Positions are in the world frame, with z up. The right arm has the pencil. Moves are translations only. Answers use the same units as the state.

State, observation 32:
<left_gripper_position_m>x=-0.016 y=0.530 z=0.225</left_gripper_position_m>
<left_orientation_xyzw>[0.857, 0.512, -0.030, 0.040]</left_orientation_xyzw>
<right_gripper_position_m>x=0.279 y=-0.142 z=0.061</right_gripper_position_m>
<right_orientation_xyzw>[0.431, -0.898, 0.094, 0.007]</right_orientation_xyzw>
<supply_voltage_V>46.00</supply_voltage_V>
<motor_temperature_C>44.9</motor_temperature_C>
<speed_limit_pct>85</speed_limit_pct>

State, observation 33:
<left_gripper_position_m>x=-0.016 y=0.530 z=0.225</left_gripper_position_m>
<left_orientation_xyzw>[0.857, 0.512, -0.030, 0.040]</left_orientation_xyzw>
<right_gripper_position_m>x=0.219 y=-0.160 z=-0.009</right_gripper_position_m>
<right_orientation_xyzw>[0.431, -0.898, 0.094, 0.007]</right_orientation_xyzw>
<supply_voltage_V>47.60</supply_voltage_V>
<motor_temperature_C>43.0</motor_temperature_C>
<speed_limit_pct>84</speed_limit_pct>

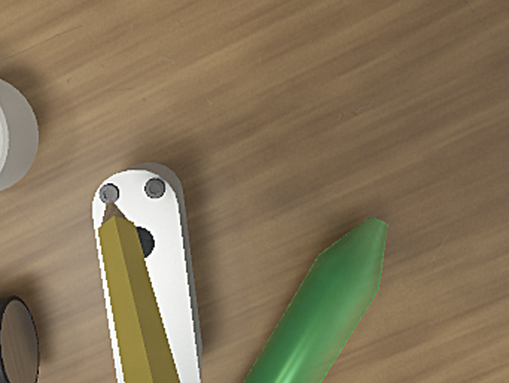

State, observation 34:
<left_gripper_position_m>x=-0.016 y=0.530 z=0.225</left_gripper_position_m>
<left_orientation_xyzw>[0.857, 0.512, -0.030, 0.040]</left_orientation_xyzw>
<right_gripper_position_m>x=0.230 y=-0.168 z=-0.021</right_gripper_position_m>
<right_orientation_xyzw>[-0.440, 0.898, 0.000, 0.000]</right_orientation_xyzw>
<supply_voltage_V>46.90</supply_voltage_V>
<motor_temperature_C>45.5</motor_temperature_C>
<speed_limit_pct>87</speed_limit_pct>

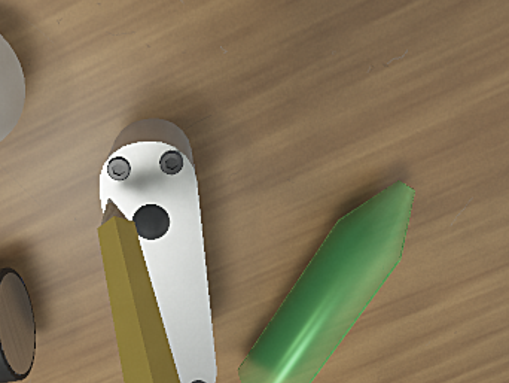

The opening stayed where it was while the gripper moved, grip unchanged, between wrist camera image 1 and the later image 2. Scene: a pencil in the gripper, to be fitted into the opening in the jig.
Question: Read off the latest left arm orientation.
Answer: [0.857, 0.512, -0.030, 0.040]
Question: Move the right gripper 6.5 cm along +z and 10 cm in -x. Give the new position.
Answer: x=0.130 y=-0.168 z=0.044
